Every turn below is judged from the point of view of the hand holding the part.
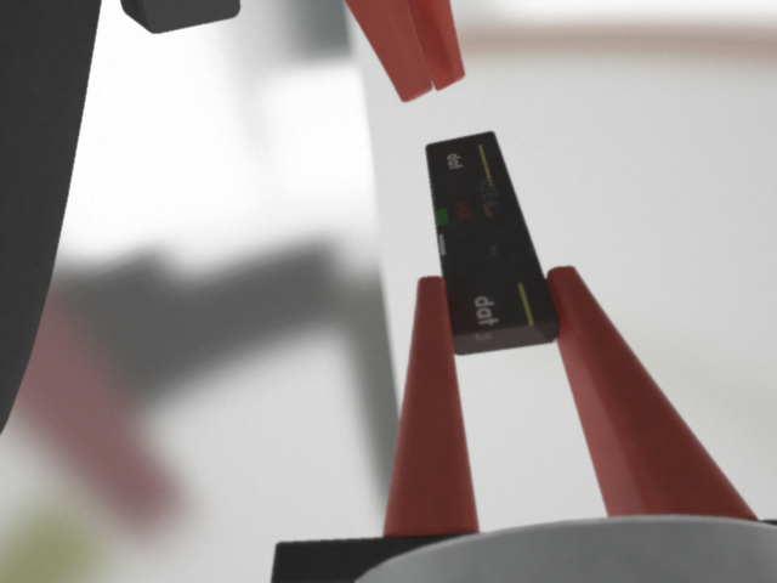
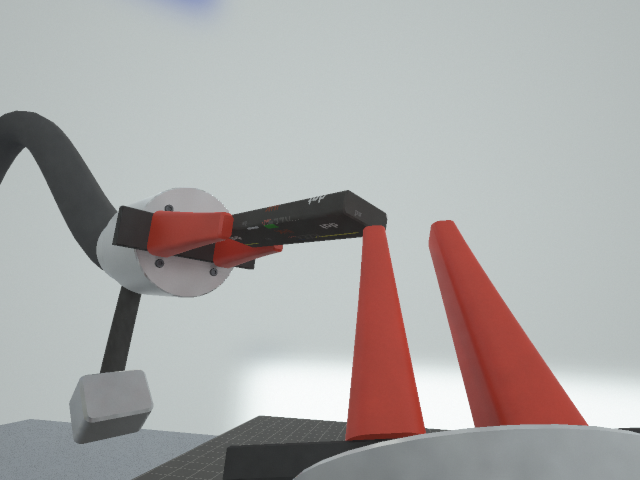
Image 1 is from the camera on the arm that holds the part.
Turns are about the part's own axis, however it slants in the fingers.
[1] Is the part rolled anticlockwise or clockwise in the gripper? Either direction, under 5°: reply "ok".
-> anticlockwise

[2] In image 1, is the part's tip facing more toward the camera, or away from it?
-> away
